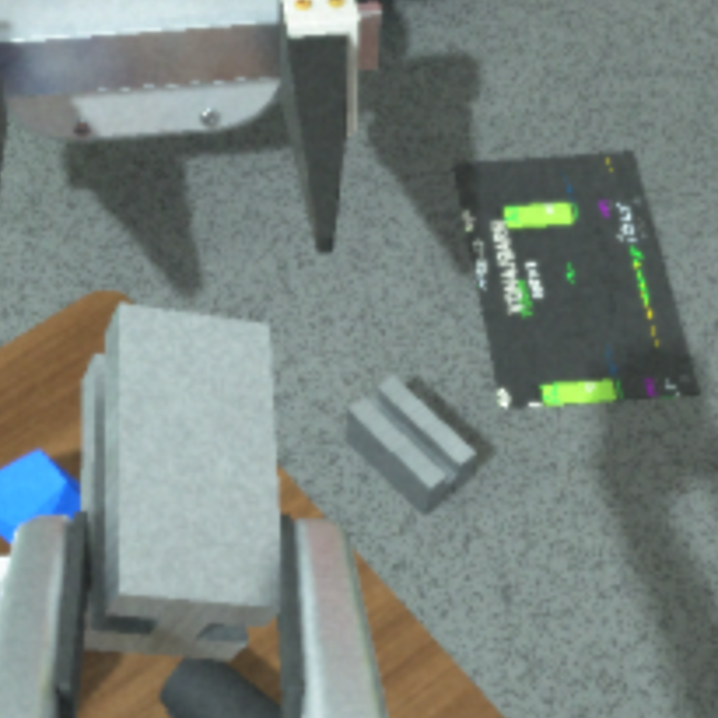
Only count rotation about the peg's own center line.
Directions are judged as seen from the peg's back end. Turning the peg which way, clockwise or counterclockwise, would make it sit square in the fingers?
Counterclockwise
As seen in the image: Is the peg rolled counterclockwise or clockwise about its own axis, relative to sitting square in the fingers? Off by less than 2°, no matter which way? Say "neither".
Clockwise
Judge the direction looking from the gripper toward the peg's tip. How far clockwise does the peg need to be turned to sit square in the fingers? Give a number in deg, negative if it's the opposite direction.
-16.5
